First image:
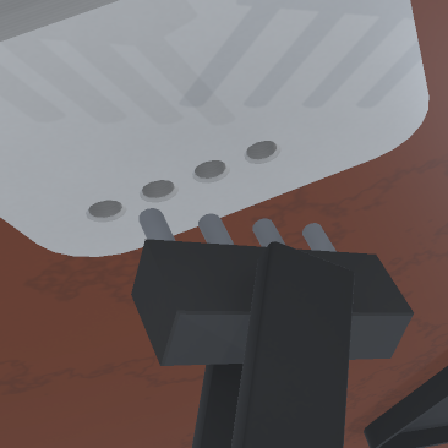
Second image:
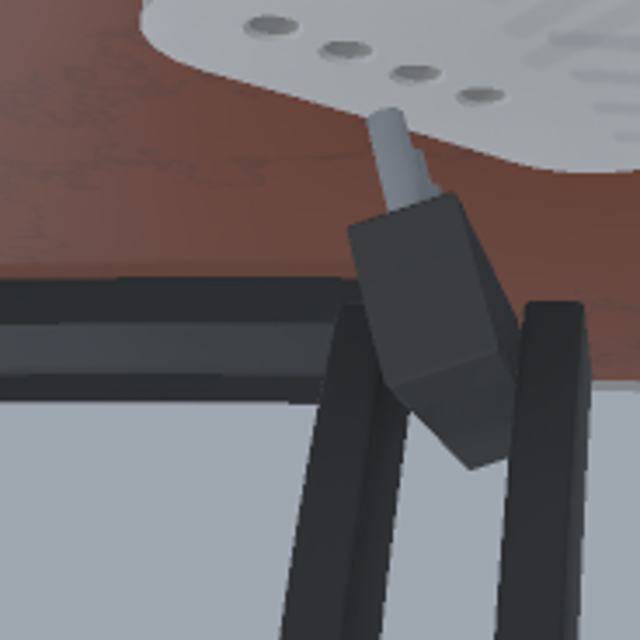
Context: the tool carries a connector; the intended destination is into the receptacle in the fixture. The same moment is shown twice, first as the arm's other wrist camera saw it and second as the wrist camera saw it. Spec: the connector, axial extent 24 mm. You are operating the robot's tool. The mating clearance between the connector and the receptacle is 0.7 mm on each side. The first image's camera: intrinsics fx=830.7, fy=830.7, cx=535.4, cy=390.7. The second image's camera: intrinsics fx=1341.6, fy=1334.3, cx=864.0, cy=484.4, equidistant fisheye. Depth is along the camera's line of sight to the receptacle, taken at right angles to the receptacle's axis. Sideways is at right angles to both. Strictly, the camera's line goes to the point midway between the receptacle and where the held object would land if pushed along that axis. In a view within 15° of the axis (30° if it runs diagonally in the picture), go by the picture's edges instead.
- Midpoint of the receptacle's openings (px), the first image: [185, 181]
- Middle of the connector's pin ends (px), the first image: [237, 224]
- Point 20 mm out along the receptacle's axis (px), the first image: [229, 298]
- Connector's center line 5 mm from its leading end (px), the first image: [248, 246]
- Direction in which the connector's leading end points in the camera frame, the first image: [-0.51, -0.72, 0.48]
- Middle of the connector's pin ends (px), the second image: [415, 174]
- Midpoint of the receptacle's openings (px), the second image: [383, 64]
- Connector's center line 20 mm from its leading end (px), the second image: [468, 374]
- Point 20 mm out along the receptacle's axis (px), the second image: [366, 276]
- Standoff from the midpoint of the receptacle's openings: 9.6 mm
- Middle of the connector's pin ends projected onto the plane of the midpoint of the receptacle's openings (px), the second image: [423, 78]
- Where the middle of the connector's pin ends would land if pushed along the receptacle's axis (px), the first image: [216, 170]
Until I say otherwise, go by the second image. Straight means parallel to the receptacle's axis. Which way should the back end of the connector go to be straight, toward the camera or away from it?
Away from the camera, by 10°.
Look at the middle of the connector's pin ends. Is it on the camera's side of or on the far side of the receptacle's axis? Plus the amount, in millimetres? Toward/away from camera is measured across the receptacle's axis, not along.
Far side, 2.8 mm
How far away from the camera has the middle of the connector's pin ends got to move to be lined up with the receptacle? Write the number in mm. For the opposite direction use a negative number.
-2.8
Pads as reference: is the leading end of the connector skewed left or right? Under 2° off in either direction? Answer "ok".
Left
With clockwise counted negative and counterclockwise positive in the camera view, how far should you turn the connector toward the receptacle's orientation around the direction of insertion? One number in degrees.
+41°
